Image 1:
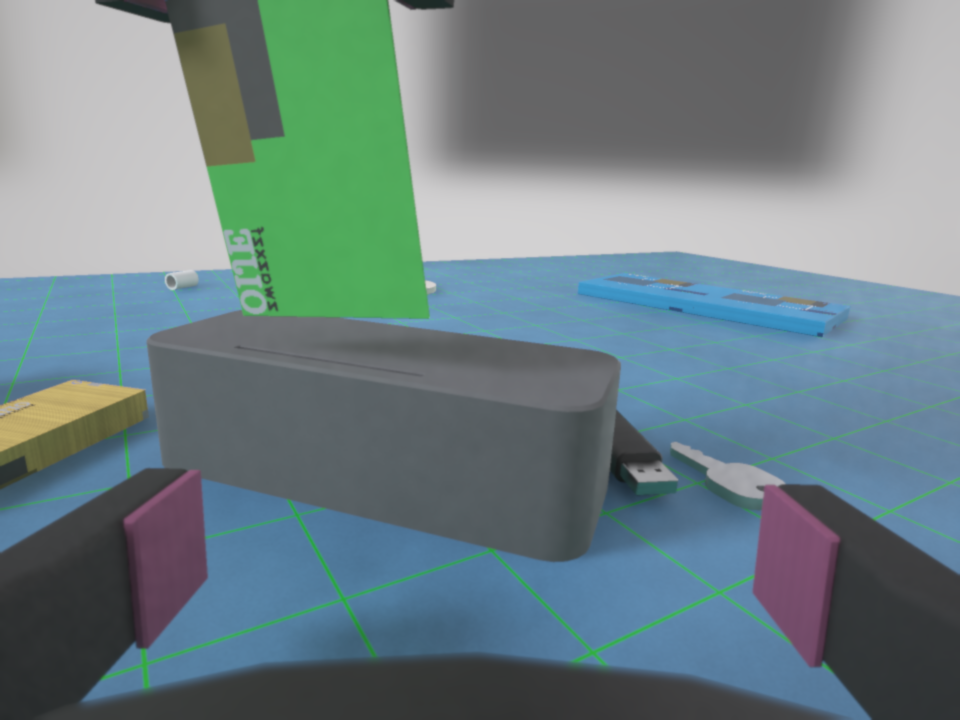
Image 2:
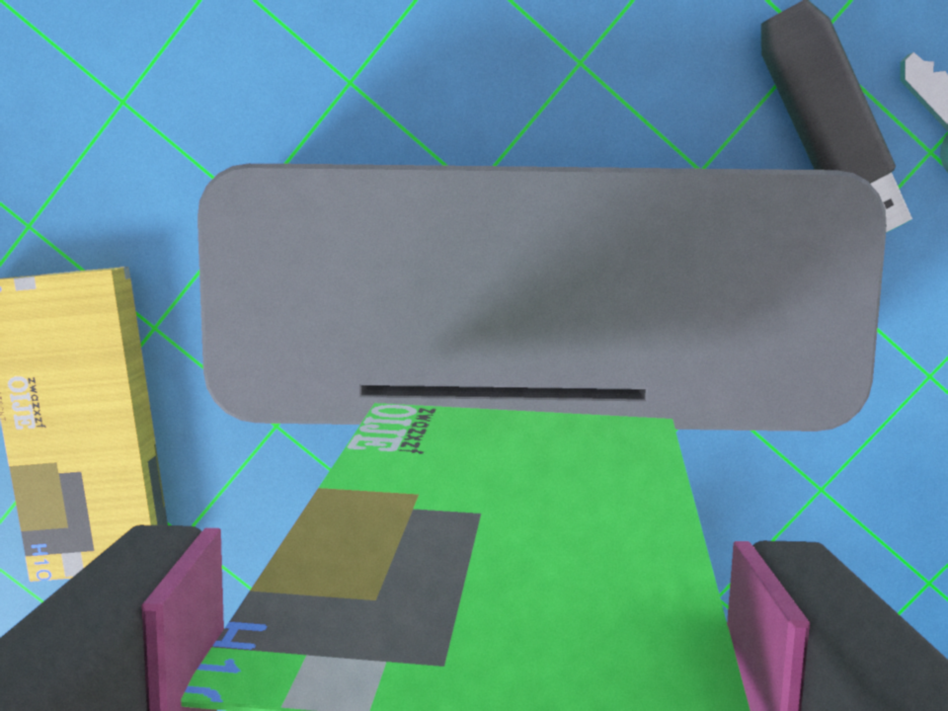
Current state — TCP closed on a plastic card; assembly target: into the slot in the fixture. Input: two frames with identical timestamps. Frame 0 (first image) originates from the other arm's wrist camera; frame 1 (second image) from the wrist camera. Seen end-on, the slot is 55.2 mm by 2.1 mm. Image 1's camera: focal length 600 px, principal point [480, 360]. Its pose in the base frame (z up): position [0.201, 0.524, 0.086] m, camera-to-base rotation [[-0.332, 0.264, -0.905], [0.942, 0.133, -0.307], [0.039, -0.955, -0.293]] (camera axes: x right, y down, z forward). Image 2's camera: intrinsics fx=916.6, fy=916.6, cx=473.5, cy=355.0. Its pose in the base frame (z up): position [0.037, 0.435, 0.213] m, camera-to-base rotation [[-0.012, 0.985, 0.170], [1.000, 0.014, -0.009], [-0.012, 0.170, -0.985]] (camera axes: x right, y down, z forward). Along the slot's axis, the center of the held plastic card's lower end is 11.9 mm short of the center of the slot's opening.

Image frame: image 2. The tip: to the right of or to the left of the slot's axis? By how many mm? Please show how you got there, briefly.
Tip at [520, 412], slot at [503, 392]
Gap along the axis ≈ 11.9 mm
Pushed straight in, it lands at [518, 398]
Its miss has a component of 15.3 px to the right
Scale that way ≈ 5.16 px/mm
Offset = 15.3 / 5.16 = 3.0 mm
So: right, 3.0 mm

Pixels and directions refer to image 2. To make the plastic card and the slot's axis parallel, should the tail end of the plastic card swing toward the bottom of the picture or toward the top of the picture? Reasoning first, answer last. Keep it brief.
Tip at [520, 412]
50 mm back along its center line: [495, 543]
If it were straight, that would be at [536, 503]
The difference has a component of 41.7 px toward the bottom of the picture
At about 7.43 px/mm, that's 41.7 / 7.43 = 5.6 mm
Its tail end leans asin(5.6 / 50) = 6° that way, so its tip points toward the top of the picture
So: up

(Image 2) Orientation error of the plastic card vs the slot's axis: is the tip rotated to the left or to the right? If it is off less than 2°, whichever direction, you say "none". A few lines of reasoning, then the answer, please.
Tip at [520, 412]
50 mm back along its center line: [495, 543]
If it were straight, that would be at [536, 503]
The difference has a component of 40.2 px to the left
At about 7.79 px/mm, that's 40.2 / 7.79 = 5.2 mm
Its tail end leans asin(5.2 / 50) = 6° that way, so its tip points to the right
So: right

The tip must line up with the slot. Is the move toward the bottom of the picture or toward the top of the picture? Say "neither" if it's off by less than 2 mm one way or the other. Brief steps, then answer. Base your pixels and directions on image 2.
Tip at [520, 412], slot at [503, 392]
Gap along the axis ≈ 11.9 mm
Pushed straight in, it lands at [518, 398]
Its miss has a component of 6.0 px toward the bottom of the picture
Scale that way ≈ 5.04 px/mm
Offset = 6.0 / 5.04 = 1.2 mm
So: neither

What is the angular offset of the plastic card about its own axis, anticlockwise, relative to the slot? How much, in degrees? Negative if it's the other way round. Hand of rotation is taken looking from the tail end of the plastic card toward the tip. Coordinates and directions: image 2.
-1
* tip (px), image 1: [331, 317]
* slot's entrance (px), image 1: [325, 359]
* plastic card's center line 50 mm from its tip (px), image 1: [288, 99]
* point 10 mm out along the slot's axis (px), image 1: [323, 322]
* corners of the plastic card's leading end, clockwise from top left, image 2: [382, 403], [664, 418], [664, 422], [382, 407]
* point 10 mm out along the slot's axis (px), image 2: [504, 404]
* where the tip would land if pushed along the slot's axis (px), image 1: [332, 362]
